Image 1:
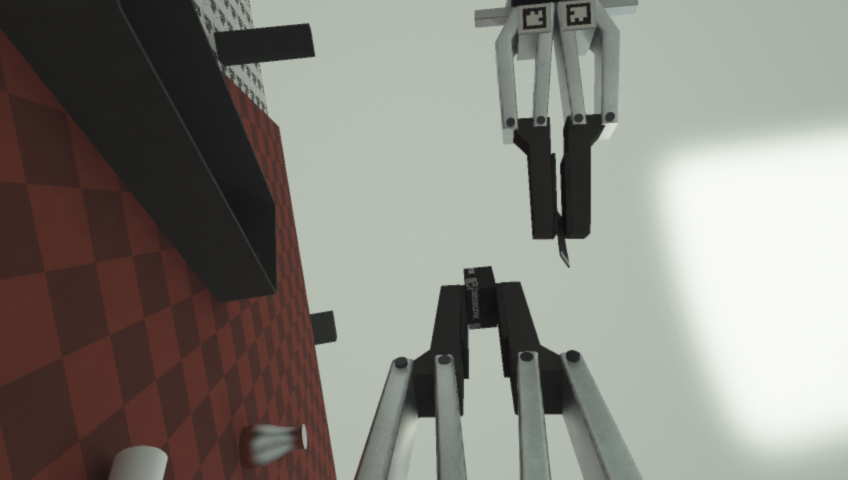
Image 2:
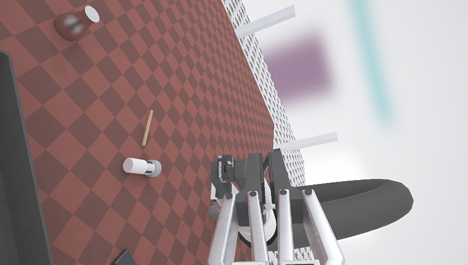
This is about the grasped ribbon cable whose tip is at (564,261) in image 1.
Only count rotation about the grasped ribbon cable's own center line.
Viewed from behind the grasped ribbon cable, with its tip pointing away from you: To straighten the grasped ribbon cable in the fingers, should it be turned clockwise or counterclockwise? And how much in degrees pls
counterclockwise, 31 deg
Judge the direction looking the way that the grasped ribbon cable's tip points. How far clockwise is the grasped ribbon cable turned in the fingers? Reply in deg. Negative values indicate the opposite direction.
31
